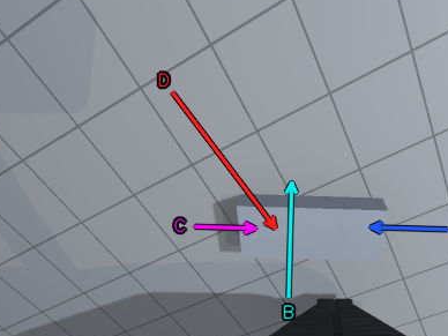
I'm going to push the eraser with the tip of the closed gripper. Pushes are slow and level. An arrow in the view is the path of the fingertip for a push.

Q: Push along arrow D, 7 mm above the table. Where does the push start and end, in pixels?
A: From (173, 93) to (274, 227)

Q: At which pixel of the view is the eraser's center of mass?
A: (312, 227)

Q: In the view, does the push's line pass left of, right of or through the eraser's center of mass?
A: Left of it

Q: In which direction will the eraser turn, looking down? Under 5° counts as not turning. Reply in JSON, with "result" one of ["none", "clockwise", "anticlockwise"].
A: {"result": "anticlockwise"}
